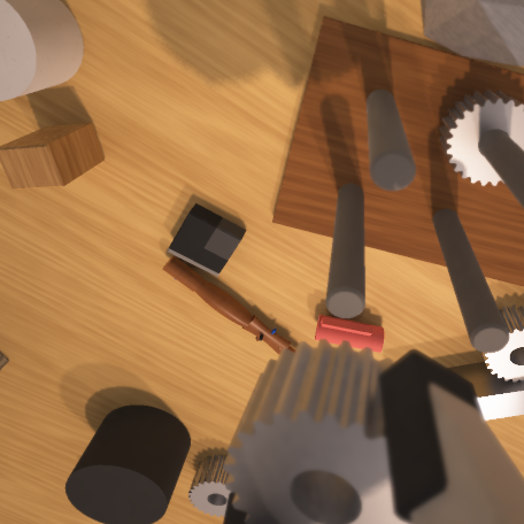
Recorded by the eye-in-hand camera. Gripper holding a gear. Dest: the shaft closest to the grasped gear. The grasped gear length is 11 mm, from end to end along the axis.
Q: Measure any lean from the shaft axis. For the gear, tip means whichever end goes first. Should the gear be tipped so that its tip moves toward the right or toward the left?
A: Its tip should move toward the left.
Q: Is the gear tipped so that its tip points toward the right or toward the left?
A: Its tip points toward the right.
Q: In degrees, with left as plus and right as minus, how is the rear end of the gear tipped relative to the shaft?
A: +8°
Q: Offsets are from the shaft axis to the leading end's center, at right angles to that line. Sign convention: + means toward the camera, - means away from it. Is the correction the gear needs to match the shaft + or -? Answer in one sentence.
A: The correction is -.
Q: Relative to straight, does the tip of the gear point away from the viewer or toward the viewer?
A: away
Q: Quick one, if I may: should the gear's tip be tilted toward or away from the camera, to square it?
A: Toward
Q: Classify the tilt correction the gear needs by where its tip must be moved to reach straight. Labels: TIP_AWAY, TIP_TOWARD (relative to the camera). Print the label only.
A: TIP_TOWARD
